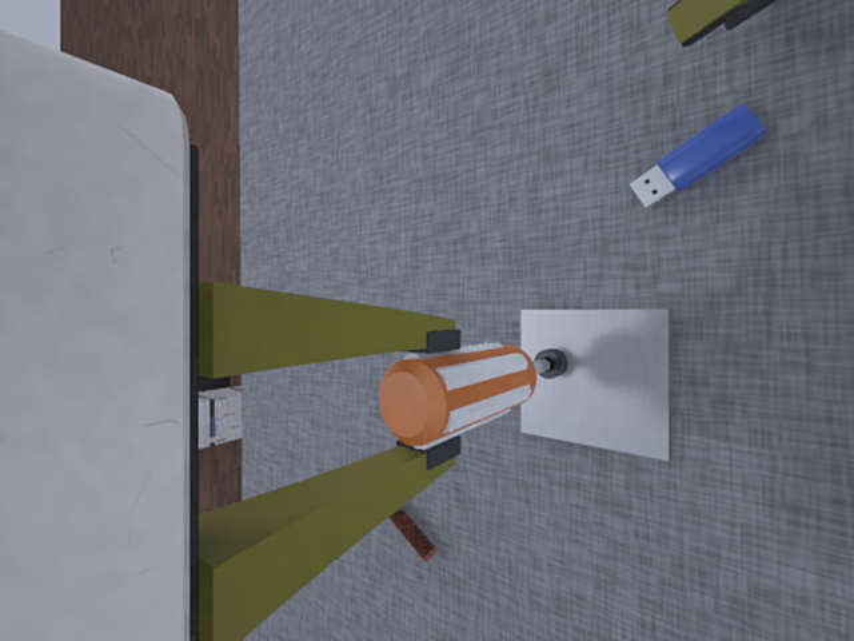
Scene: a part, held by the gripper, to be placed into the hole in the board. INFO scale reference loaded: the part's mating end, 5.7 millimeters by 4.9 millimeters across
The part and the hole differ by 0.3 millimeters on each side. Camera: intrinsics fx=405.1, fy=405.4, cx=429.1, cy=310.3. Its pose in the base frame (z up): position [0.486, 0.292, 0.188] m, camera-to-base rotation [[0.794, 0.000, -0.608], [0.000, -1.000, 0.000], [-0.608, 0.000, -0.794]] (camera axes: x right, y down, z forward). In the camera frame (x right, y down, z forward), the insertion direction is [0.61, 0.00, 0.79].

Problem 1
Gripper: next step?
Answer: It's lined up and straight, so slide it straight in.

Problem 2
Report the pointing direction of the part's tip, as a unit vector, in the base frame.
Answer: [0.00, 0.00, -1.00]

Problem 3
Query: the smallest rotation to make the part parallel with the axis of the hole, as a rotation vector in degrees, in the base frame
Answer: [0, 0, 0]

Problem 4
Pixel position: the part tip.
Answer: [544, 365]

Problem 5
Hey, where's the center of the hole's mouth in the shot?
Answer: [547, 364]

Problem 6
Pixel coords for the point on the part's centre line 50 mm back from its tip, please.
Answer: [488, 380]

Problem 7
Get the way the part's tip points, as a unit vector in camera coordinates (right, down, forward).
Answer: [0.61, 0.00, 0.79]

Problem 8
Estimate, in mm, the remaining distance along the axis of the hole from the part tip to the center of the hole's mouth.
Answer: 4 mm

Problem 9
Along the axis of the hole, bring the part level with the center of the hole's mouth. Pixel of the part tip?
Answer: [547, 364]
